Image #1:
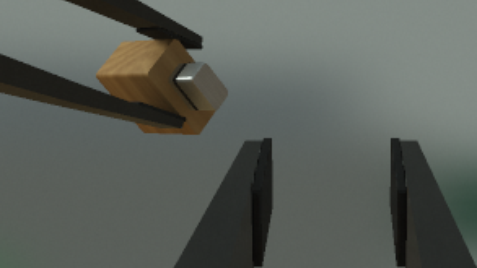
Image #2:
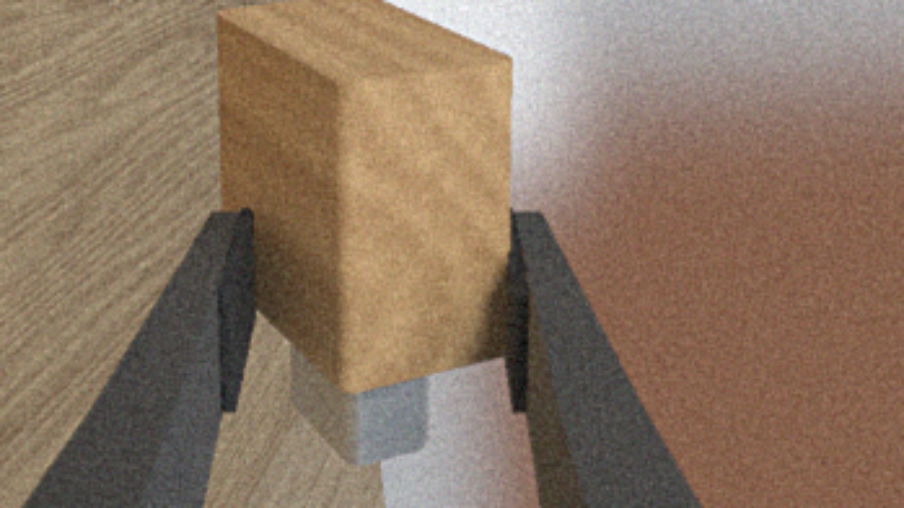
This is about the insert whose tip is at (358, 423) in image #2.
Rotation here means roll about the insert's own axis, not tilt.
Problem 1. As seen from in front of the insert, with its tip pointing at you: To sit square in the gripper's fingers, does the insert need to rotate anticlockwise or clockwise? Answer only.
Anticlockwise
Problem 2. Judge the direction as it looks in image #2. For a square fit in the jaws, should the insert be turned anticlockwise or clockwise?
Clockwise
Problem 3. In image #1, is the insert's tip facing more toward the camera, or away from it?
Toward
